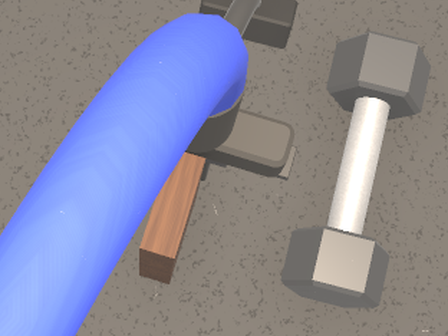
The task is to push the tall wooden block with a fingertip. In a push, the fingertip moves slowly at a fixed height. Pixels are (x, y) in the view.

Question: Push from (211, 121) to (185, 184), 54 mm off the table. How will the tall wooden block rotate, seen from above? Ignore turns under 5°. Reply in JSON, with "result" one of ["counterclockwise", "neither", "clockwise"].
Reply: {"result": "neither"}
